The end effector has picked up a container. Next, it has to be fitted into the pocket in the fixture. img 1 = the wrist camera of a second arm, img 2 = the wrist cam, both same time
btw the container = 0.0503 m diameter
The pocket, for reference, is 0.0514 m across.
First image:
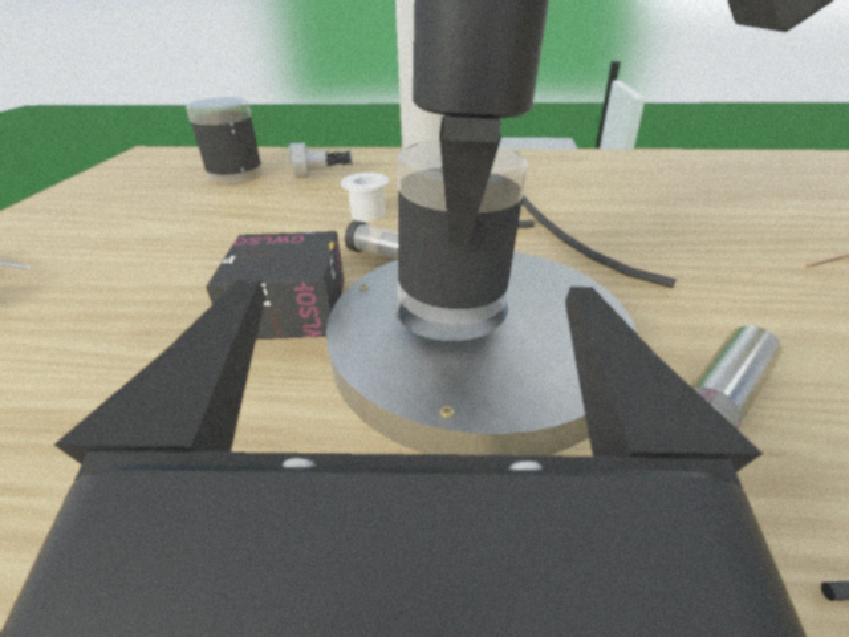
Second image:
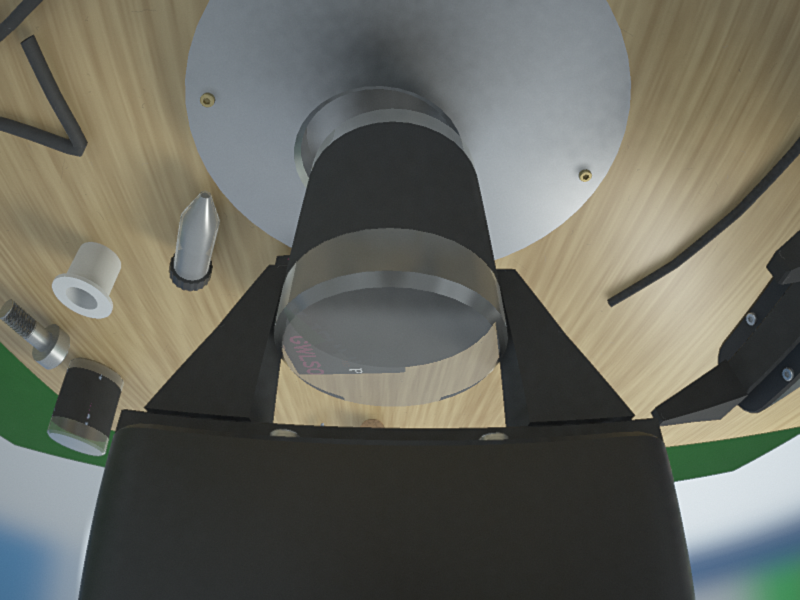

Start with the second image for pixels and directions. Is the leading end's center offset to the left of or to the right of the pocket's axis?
right
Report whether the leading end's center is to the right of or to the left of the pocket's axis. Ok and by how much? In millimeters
right, 5.1 mm
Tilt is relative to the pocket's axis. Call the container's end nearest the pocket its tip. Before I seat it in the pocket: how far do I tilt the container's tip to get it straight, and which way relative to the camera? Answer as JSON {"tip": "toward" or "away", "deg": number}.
{"tip": "toward", "deg": 3}
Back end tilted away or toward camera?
toward
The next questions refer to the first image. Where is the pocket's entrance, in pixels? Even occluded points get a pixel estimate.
[451, 305]
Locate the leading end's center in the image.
[451, 295]
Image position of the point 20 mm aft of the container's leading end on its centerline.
[454, 257]
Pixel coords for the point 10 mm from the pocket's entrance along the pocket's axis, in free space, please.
[451, 288]
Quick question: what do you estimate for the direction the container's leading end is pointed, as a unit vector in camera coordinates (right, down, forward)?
[-0.03, 0.81, 0.59]
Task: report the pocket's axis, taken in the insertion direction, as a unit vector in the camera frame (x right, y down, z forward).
[0.02, 0.82, 0.58]
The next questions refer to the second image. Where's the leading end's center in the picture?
[393, 178]
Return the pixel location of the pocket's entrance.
[378, 161]
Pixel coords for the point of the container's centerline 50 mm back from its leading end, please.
[391, 304]
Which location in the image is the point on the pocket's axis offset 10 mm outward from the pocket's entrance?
[377, 180]
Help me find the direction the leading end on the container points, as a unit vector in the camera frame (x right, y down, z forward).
[0.00, -0.77, 0.64]
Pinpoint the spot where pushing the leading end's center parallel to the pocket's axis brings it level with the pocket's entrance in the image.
[394, 161]
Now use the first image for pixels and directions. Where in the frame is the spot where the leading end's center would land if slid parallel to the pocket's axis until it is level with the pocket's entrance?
[451, 311]
